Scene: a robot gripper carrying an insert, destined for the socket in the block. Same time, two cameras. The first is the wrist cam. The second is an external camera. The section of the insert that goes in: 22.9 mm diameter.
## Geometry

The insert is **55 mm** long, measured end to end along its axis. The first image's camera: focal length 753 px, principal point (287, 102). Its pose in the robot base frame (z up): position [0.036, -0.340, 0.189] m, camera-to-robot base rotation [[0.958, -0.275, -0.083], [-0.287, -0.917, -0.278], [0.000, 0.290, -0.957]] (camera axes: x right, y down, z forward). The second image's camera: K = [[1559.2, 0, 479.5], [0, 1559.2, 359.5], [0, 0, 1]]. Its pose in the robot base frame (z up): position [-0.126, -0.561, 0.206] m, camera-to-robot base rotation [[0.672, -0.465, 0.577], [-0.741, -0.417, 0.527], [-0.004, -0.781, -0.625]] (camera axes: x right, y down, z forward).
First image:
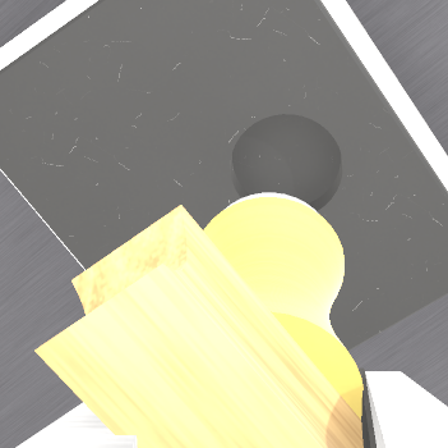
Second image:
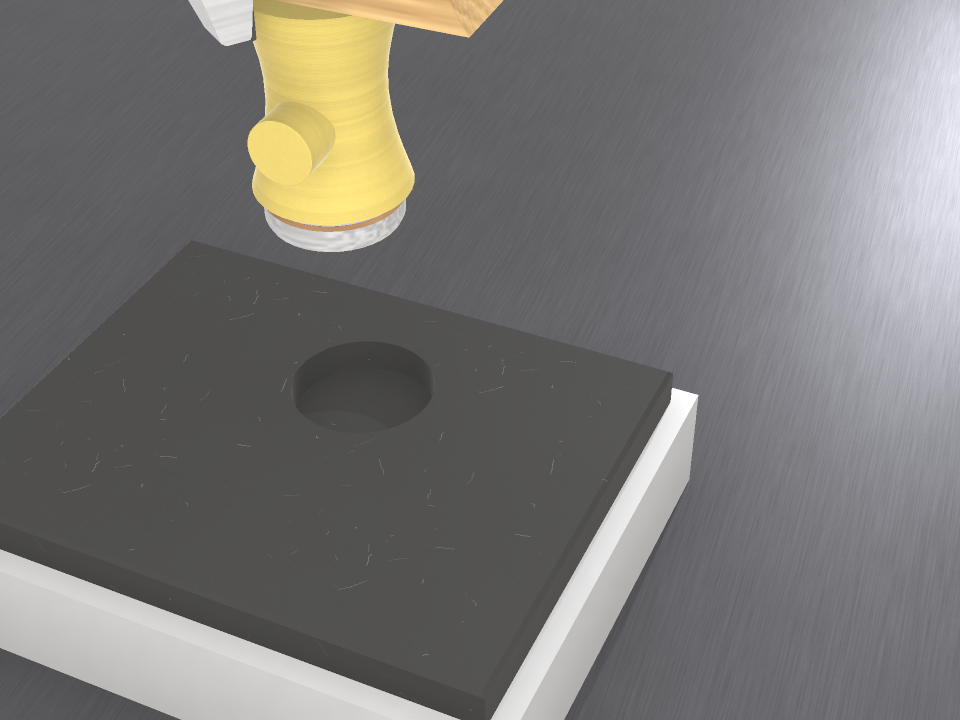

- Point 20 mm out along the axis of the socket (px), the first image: (286, 205)
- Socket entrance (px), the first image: (286, 168)
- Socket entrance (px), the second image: (362, 385)
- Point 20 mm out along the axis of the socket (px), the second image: (356, 295)
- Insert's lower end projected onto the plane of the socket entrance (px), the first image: (273, 169)
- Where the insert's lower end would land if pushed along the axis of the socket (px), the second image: (349, 392)
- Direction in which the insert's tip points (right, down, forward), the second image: [0.00, 0.78, 0.62]
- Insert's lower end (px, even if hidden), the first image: (269, 248)
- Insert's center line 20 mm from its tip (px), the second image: (328, 105)
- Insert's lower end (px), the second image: (336, 213)
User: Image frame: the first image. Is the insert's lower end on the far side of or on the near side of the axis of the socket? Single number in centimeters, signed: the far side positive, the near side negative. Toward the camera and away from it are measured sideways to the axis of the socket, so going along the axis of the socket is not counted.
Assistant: 0.05
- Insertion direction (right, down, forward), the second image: [0.00, 0.78, 0.62]
